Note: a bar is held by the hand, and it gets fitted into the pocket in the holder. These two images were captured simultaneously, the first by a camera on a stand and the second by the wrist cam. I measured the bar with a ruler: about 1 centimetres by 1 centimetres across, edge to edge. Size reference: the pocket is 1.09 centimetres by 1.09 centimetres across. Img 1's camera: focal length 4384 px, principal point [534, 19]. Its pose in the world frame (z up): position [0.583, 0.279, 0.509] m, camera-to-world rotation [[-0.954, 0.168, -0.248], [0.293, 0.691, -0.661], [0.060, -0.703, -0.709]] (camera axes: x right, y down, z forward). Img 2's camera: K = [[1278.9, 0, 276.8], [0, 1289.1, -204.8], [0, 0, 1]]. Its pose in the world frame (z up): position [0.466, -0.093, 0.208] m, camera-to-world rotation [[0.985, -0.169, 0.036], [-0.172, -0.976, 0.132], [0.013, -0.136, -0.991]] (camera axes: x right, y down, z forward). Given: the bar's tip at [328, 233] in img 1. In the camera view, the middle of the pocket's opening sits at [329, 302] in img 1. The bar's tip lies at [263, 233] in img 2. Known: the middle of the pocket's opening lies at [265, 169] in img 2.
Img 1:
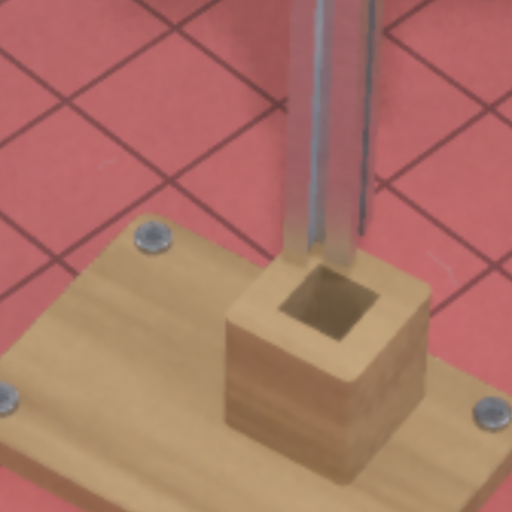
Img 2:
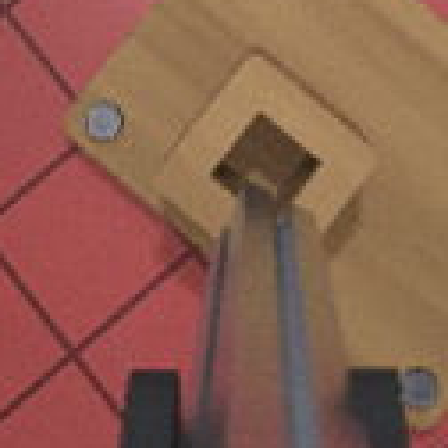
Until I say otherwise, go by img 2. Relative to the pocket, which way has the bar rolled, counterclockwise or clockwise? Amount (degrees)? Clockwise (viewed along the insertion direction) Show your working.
Across its tip, its midline runs from [228, 215] to [298, 250]
Matched to the pocket, that would run from [233, 207] to [293, 258]
So it's rolled about 13° counterclockwise
Final answer: Counterclockwise, 13 deg
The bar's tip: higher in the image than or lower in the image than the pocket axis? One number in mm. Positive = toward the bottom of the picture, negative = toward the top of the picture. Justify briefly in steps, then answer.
Tip at [263, 233], pocket at [265, 169]
Gap along the axis ≈ 7.3 mm
Pushed straight in, it lands at [263, 222]
Its miss has a component of 52.9 px toward the bottom of the picture
Scale that way ≈ 7.76 px/mm
Offset = 52.9 / 7.76 = 6.8 mm
Final answer: 6.8
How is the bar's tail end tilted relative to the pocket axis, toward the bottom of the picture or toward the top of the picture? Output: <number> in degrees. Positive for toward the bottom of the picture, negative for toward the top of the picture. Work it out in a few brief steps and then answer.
Tip at [263, 233]
50 mm back along its center line: [264, 346]
If it were straight, that would be at [264, 345]
The difference has a component of 0.2 px toward the bottom of the picture
At about 11.84 px/mm, that's 0.2 / 11.84 = 0.0 mm
Its tail end leans asin(0.0 / 50) = 0° that way
Final answer: 0
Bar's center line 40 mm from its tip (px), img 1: [336, 40]
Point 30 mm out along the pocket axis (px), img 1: [335, 161]
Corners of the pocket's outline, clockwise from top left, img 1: [318, 263], [381, 295], [339, 342], [276, 309]
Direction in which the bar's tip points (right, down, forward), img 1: [-0.06, 0.70, 0.71]
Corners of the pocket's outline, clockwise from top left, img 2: [259, 110], [322, 162], [271, 228], [208, 175]
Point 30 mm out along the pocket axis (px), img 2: [266, 210]
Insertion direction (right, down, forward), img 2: [-0.01, 0.14, 0.99]
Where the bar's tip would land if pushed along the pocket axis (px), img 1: [326, 267]
